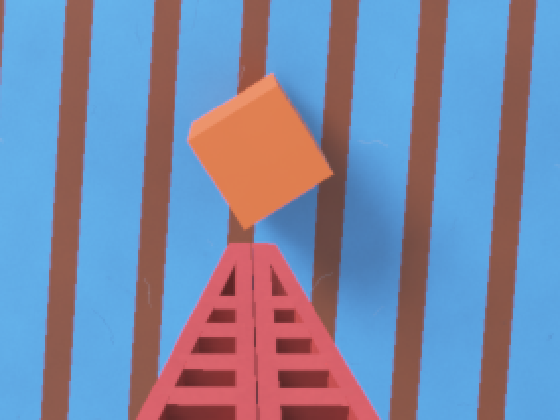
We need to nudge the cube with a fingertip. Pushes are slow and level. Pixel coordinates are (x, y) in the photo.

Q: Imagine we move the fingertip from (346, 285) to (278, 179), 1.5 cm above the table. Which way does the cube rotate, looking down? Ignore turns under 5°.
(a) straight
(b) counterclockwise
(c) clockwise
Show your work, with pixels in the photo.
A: In the photo, it goes mostly up.
The center of mass is at (259, 147).
The push's line passes through the center of mass.
Pushing up, through the center of mass, slides it with almost no turn.
Answer: a
